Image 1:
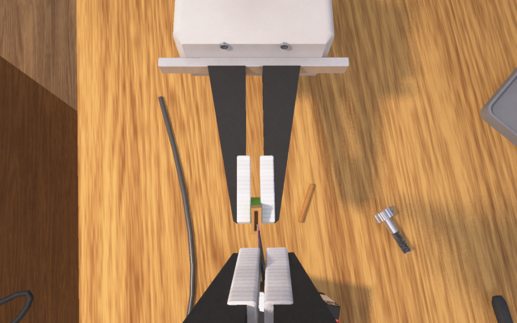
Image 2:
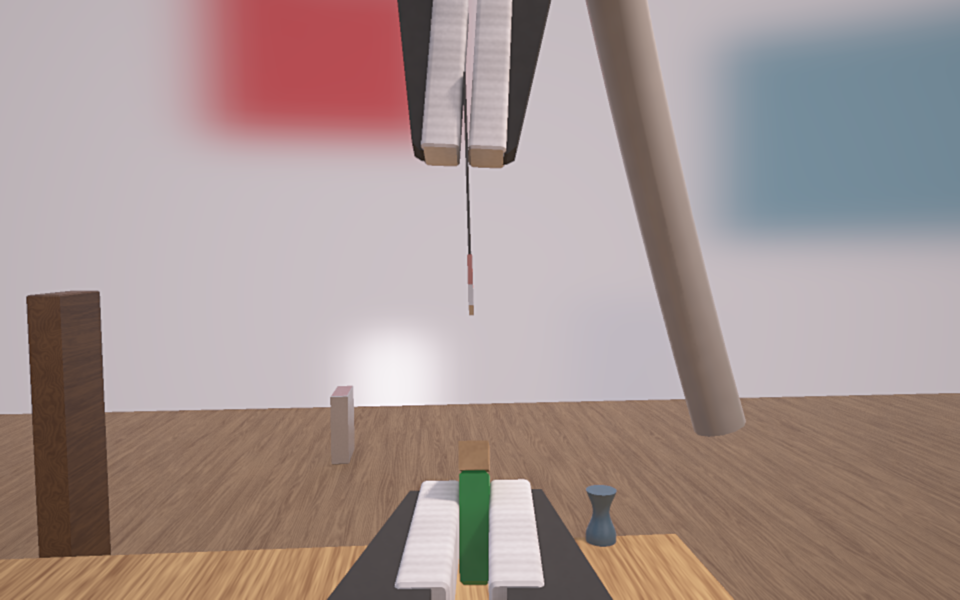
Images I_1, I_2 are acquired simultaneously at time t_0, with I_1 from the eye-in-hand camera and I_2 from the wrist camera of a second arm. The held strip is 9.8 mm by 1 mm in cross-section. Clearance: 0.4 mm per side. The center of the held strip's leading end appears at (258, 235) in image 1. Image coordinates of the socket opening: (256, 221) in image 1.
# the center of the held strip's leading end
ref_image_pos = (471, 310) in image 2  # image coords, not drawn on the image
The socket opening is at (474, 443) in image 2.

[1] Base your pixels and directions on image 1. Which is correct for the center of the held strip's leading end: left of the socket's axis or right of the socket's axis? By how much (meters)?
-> right, 0.0004 m
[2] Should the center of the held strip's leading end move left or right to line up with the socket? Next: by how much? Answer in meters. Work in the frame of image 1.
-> left, 0.0004 m
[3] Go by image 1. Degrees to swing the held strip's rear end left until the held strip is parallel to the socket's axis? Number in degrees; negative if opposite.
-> 1
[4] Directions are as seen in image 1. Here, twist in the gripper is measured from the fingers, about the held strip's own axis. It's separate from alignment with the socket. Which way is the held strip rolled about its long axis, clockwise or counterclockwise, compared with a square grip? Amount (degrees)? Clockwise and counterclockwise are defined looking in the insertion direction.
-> 0 degrees
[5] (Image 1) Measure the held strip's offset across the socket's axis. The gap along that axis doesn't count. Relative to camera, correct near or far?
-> Far
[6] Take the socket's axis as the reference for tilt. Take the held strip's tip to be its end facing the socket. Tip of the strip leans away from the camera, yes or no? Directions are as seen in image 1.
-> Yes
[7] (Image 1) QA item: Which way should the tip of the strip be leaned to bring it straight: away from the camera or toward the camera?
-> The tip should be leaned 3° toward the camera.
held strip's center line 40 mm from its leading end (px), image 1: (263, 268)
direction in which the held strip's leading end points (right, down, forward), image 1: [-0.04, -0.08, 1.00]
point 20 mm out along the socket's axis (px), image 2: (473, 339)
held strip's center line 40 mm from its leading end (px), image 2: (465, 123)
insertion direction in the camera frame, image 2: [0.01, 0.96, -0.28]
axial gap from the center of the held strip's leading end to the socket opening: 0.0255 m
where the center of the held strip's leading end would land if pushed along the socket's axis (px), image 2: (472, 443)
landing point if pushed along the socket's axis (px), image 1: (256, 218)
